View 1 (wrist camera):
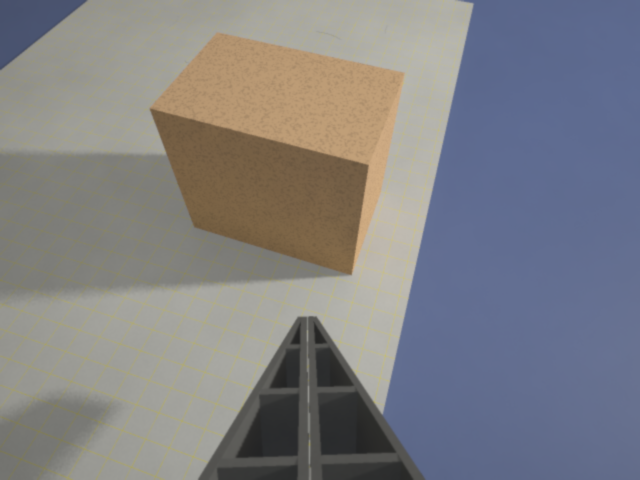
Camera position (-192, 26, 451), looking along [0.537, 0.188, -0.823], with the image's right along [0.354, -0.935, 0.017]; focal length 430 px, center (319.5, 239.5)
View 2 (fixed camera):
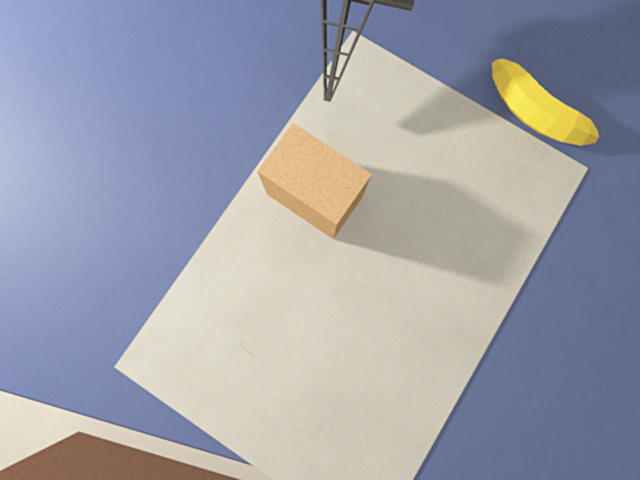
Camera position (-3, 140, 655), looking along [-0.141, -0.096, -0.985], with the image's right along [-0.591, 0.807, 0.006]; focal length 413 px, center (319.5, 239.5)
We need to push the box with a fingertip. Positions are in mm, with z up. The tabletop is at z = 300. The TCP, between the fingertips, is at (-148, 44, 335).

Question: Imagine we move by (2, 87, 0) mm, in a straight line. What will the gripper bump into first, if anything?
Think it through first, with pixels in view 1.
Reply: Path of the gripper's tip: (307, 331) to (60, 235)
Height above the table: 35 mm to 35 mm
Nothing is in the way.
Answer: Nothing

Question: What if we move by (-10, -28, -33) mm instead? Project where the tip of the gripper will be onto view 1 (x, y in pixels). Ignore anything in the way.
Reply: (375, 429)

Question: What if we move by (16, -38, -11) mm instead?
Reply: (442, 343)

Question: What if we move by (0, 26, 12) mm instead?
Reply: (218, 282)

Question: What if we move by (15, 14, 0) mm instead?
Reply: (283, 275)

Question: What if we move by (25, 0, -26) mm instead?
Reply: (333, 299)

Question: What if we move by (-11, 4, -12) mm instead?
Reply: (280, 377)

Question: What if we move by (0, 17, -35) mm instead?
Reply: (264, 353)
